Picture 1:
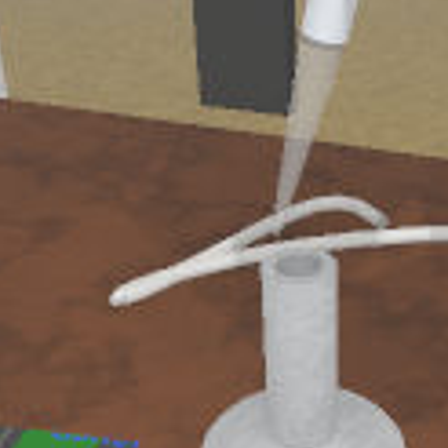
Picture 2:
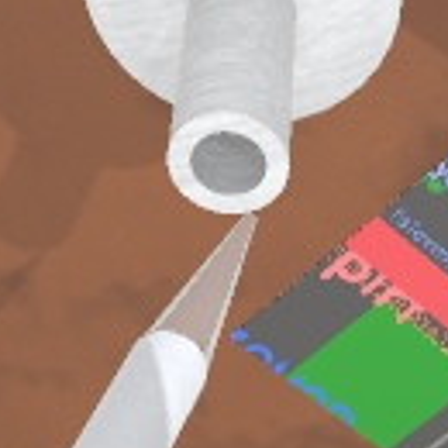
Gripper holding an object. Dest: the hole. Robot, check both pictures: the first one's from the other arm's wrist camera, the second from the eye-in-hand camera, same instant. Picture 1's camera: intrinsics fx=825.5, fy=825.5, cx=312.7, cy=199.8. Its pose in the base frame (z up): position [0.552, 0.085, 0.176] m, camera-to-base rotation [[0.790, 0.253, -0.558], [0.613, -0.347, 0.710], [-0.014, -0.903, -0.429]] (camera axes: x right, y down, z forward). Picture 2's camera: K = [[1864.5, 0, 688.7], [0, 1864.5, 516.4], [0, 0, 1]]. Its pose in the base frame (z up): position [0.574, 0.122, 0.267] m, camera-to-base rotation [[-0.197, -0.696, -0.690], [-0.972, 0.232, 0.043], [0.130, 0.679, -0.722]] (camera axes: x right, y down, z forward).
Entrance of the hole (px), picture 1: (298, 265)
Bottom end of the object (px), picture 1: (275, 233)
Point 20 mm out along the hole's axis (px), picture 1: (295, 130)
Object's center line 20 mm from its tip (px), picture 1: (307, 102)
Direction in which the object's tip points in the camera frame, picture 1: [-0.23, 0.85, 0.47]
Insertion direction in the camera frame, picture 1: [0.01, 0.90, 0.43]
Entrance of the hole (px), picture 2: (228, 164)
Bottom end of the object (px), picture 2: (250, 217)
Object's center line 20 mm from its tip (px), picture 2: (197, 314)
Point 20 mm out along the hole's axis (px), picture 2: (216, 295)
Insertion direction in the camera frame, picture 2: [-0.13, -0.68, 0.72]
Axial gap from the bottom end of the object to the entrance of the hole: 4.5 mm
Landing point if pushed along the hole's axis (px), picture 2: (252, 189)
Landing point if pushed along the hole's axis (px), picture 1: (276, 261)

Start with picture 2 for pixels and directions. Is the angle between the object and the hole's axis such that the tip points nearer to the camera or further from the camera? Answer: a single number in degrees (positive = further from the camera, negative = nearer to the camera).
9

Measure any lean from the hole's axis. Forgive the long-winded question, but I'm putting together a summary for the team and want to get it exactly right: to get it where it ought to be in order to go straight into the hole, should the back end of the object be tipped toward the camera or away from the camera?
Away

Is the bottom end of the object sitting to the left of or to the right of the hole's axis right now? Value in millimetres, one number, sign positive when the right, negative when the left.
2.3

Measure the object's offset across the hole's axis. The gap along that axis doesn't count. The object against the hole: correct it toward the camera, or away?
toward the camera

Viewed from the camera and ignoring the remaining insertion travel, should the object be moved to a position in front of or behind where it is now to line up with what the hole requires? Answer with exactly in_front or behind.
in_front

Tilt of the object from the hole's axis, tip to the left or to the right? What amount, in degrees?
11 degrees right

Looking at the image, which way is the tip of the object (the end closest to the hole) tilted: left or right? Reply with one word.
right
